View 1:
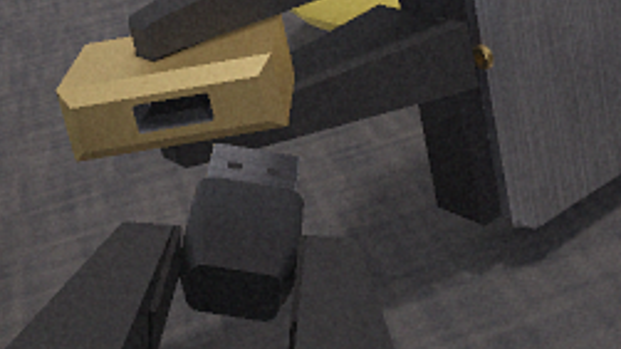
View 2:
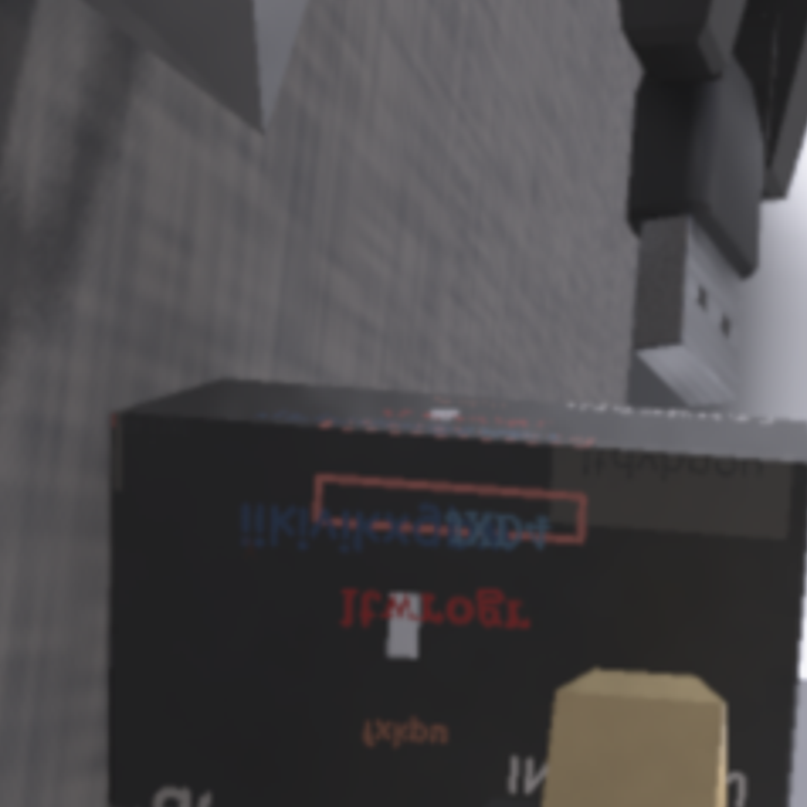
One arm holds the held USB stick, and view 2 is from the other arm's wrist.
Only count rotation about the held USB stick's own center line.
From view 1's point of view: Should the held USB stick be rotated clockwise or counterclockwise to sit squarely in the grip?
counterclockwise
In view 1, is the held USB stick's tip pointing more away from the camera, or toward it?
away
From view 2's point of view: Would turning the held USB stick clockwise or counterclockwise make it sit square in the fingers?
clockwise
